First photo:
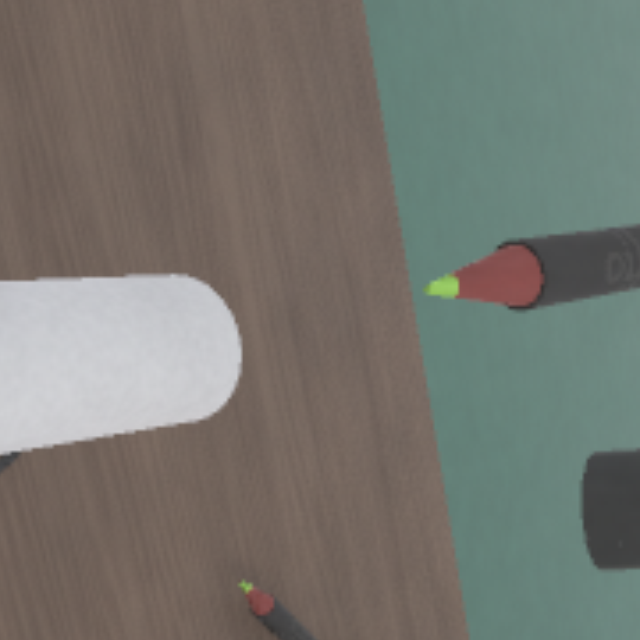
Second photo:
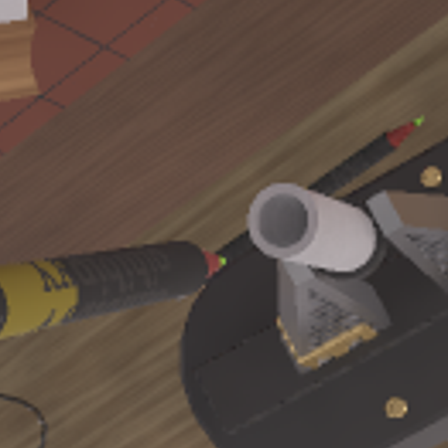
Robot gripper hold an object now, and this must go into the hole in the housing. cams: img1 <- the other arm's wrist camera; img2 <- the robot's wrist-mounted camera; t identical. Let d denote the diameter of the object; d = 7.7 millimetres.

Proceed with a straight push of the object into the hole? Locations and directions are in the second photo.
Not yet. Swing the object's back end 8 deg up in the image and 3 deg away from the camera, pivoting on its leading end. Shift the object 8.3 mm up in the image and 2.7 mm away from the camera. Then push it straight in.
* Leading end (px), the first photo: (426, 289)
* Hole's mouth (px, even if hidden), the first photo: (180, 348)
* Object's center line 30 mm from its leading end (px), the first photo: (600, 262)
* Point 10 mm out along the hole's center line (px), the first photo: (260, 339)
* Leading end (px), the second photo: (223, 260)
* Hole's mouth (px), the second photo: (282, 220)
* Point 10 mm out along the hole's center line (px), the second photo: (259, 213)
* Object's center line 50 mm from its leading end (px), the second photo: (49, 292)
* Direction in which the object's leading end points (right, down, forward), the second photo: [0.23, -0.18, 0.96]
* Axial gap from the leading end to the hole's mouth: 25.1 mm
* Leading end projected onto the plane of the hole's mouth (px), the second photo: (286, 272)
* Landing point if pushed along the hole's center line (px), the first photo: (253, 301)
